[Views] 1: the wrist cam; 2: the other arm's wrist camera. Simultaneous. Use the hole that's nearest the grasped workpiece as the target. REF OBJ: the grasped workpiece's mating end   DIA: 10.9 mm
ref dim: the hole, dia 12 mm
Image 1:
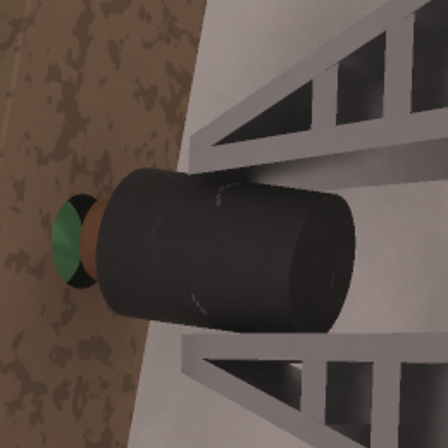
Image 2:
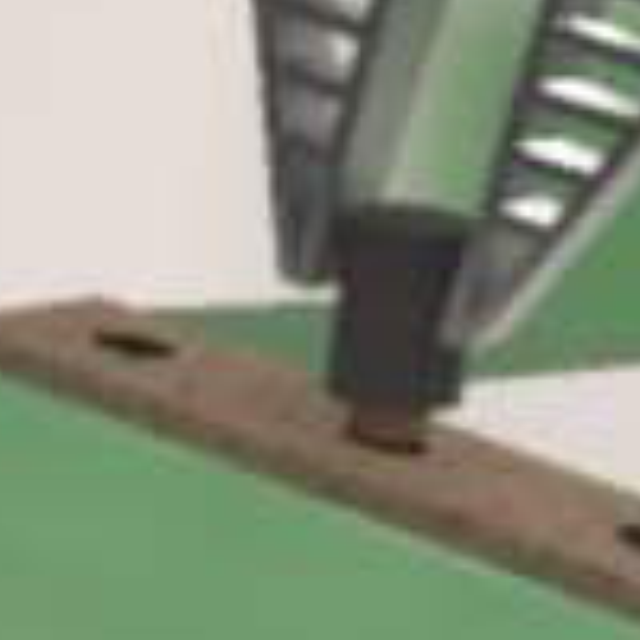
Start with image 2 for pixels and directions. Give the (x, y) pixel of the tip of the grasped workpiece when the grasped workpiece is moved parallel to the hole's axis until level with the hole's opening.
(386, 443)

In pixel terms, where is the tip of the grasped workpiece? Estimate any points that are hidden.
(389, 429)

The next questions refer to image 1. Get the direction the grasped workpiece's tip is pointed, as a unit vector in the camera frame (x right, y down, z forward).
[-0.75, -0.19, 0.63]

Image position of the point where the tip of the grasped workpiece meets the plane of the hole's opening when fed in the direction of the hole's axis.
(91, 238)

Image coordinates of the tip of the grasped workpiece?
(103, 238)

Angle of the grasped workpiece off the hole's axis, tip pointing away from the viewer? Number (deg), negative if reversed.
-4.2

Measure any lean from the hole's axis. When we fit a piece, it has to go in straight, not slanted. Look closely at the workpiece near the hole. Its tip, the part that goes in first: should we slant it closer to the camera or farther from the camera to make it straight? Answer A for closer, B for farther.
B

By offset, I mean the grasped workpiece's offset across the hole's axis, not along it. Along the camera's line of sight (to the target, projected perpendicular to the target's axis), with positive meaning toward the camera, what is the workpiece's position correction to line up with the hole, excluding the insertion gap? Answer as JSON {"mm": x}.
{"mm": 1.7}

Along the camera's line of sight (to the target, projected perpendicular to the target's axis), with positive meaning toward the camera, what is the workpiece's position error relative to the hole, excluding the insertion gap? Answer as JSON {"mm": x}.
{"mm": -1.7}

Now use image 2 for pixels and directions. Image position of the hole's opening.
(386, 440)

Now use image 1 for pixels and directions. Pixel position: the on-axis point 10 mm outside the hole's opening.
(146, 242)

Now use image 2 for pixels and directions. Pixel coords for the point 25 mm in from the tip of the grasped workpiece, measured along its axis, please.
(409, 250)

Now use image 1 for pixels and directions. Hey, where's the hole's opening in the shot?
(82, 241)

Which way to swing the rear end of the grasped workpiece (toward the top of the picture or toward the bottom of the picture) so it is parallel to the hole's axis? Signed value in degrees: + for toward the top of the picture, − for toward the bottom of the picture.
+6.5

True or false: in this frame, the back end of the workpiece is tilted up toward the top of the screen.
False

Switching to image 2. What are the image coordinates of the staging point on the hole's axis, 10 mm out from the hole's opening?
(403, 370)

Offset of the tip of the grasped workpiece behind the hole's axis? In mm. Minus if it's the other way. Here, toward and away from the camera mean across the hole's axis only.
-1.7

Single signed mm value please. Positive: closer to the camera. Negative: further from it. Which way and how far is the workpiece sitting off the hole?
1.7

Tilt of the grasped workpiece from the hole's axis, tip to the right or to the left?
right

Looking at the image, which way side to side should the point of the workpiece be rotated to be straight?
Left
